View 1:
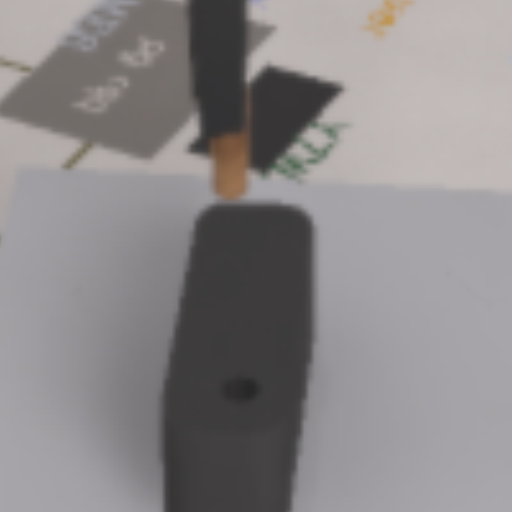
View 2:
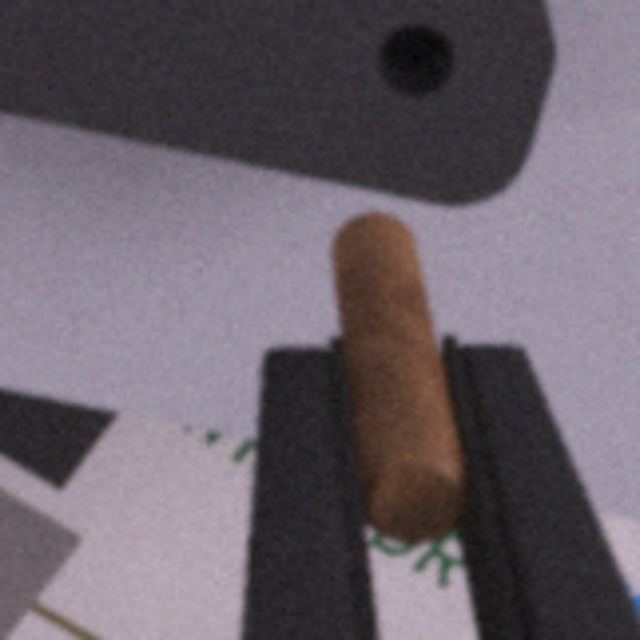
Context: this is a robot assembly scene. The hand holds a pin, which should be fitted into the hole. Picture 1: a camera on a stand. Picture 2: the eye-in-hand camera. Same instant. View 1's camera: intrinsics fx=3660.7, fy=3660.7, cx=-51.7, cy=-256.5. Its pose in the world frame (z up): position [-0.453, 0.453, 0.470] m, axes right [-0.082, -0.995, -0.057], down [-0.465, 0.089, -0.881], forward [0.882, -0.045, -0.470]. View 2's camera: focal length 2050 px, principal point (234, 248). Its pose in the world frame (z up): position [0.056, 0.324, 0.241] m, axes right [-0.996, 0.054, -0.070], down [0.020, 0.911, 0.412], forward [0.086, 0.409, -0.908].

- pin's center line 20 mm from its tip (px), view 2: (394, 378)
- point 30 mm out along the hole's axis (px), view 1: (236, 249)
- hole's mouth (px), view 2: (416, 61)
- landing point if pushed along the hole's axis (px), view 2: (377, 65)
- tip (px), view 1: (229, 190)
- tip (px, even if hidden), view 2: (373, 248)
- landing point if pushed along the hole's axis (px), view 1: (234, 377)
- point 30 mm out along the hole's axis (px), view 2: (420, 190)
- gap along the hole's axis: 40 mm
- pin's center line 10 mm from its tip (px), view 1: (229, 144)
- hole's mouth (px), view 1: (239, 389)
